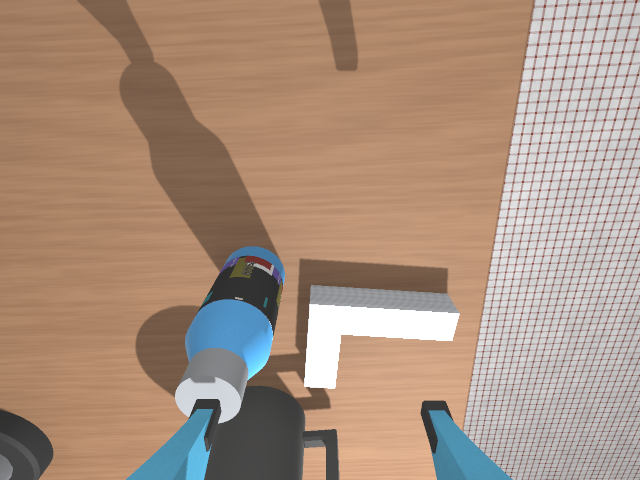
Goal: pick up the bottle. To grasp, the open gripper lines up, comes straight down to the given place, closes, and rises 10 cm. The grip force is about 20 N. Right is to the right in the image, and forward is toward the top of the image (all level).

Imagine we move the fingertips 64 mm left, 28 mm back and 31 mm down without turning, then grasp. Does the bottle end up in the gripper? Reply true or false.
false

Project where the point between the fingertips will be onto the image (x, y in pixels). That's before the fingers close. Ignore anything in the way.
(196, 393)

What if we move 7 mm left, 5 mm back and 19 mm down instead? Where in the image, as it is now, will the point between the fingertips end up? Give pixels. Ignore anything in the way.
(305, 378)

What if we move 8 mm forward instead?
(320, 391)

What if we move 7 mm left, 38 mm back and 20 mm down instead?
(305, 428)

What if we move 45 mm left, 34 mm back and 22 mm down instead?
(231, 418)
